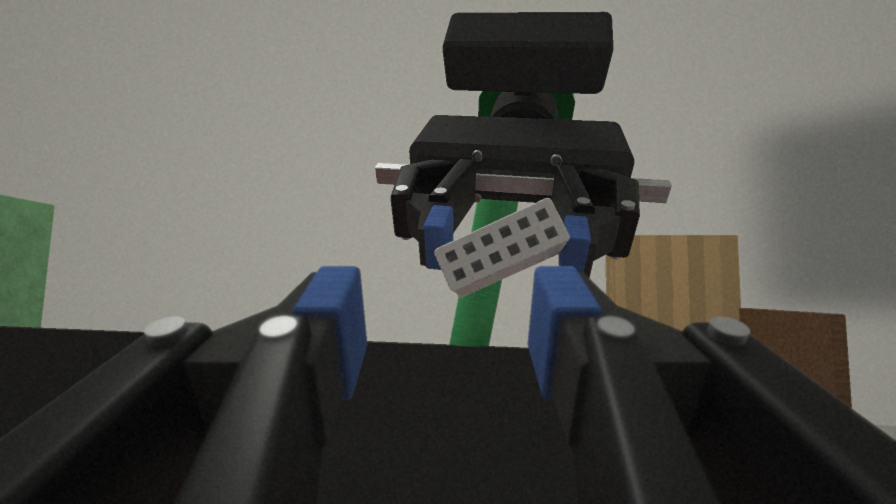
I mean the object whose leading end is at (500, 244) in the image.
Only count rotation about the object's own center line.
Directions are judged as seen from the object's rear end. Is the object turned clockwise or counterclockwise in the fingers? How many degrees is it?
clockwise, 30°

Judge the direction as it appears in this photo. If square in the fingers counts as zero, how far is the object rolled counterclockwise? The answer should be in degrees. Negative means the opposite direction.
30

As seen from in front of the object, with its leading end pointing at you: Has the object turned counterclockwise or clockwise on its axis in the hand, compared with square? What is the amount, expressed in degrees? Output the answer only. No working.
counterclockwise, 30°

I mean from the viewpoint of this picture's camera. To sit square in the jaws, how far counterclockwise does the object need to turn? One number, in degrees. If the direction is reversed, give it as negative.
-30

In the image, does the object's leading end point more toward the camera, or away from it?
toward
